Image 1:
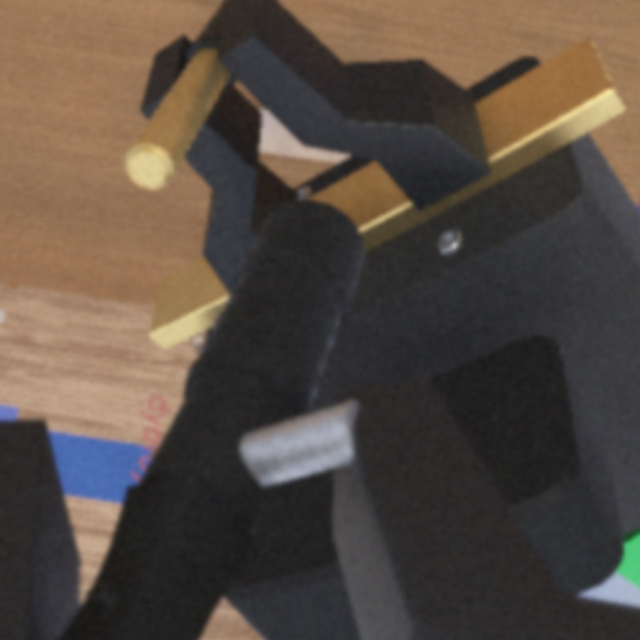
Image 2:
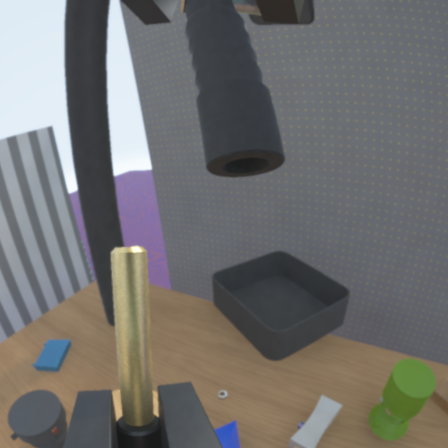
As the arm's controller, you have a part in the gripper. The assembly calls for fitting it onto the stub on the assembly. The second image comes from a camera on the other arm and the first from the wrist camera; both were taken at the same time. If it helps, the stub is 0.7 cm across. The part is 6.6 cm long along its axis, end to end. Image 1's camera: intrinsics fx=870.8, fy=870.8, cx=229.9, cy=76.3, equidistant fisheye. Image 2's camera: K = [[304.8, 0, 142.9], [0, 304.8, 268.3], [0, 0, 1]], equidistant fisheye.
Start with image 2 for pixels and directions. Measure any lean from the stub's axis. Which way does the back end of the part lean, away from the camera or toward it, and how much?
Away from the camera, 5 degrees.
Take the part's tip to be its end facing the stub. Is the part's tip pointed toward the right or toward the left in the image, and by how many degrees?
Toward the right, 3°
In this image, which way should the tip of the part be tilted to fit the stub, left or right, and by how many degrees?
Left, 3 degrees
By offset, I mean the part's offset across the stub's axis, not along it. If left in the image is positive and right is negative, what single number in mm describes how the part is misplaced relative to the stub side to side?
-21 mm
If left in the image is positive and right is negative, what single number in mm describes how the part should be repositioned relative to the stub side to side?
+21 mm
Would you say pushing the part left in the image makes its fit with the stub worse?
No
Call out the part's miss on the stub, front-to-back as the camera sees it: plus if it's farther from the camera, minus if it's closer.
-12 mm
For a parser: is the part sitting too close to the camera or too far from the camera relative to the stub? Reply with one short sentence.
It is too close to the camera.
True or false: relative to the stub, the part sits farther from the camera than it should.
False
